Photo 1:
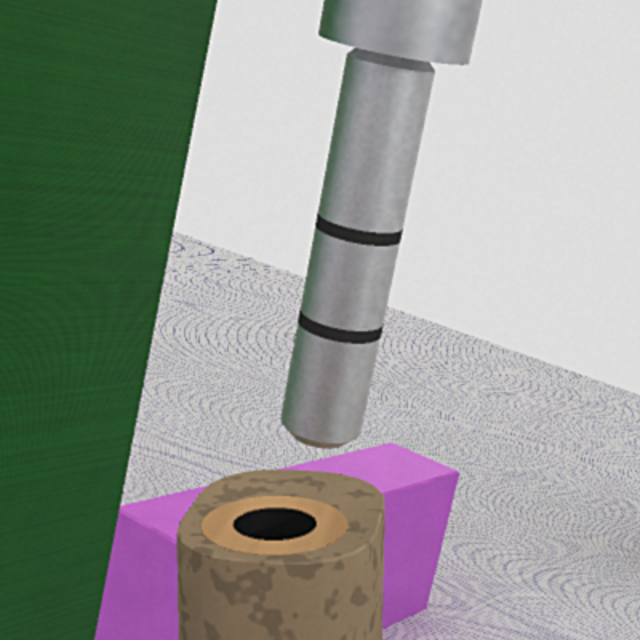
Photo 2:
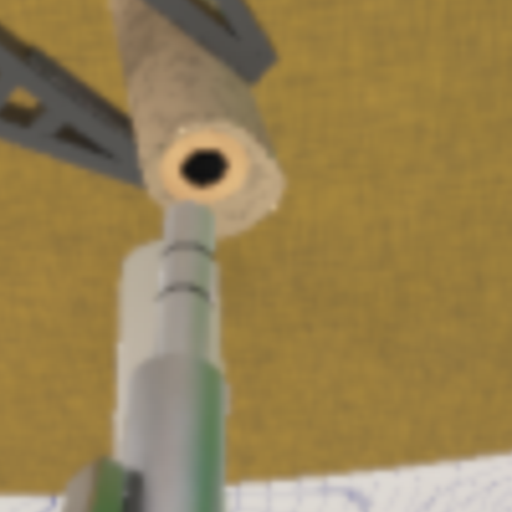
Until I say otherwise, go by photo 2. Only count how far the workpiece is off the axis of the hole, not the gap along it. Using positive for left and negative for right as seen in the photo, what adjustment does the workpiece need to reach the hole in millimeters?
-3 mm
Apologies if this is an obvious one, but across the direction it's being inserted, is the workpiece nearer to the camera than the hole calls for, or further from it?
further
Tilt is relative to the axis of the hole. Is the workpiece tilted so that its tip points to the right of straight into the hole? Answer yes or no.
yes
